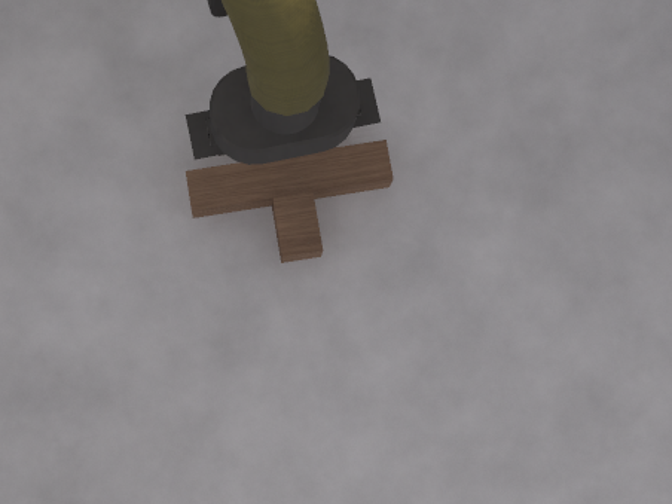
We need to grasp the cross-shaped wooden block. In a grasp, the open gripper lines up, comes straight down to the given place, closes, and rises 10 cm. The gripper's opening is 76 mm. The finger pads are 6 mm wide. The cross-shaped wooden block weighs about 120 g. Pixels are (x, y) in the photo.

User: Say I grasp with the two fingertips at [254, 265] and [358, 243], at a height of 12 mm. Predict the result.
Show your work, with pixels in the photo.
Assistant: Way in: clear.
The fingers overlap it by 18 mm from their tips.
Width at the pads: 28 mm
Once gripped, the pads press on it head-on.
Weight: about 120 g
Center of mass: [288, 179], 56 mm horizontally from the middle of where it's gripped
The pads can hold that.
Answer: It's held firmly, and lifts cleanly.
